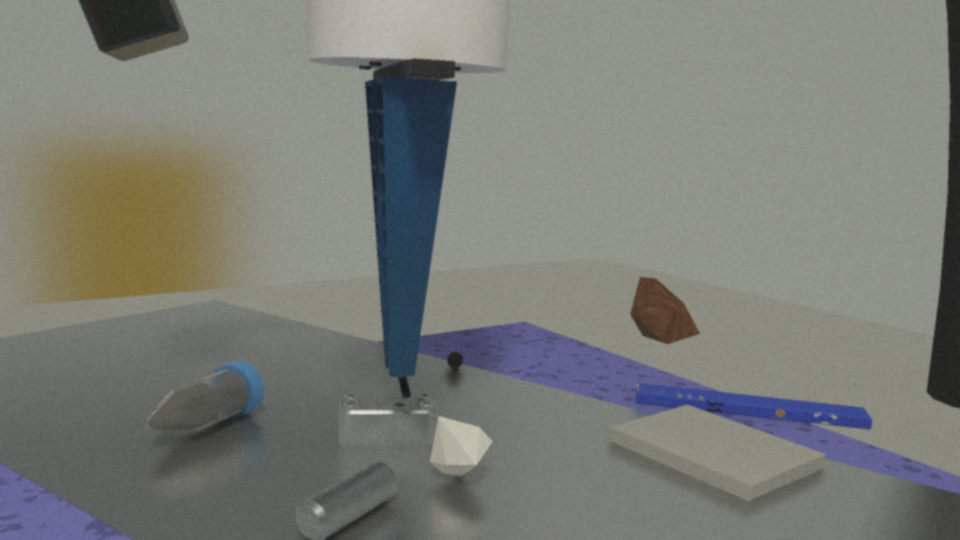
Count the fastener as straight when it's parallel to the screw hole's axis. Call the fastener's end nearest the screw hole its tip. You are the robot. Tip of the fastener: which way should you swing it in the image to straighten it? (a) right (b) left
b
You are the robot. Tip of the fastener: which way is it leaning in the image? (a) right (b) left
a
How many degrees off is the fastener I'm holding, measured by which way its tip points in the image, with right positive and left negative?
14°
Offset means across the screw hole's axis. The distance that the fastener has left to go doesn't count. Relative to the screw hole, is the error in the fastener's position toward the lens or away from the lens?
Toward the lens
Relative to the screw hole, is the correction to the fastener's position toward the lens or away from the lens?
Away from the lens
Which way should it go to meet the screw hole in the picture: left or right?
Left
